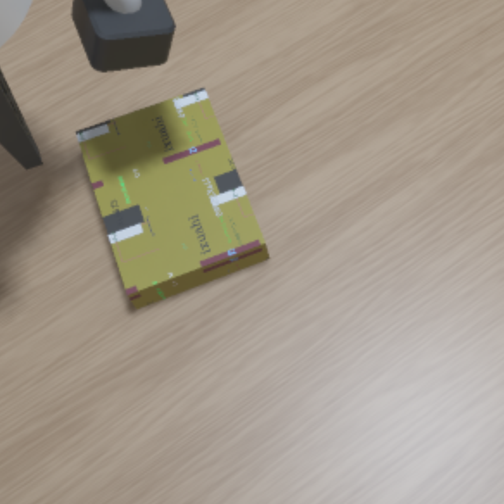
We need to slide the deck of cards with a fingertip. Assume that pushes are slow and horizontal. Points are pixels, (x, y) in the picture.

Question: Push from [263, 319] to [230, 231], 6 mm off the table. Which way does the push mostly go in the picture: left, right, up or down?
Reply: up

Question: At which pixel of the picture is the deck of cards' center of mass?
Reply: [171, 194]

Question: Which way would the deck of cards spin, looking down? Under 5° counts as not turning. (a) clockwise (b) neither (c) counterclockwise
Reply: c
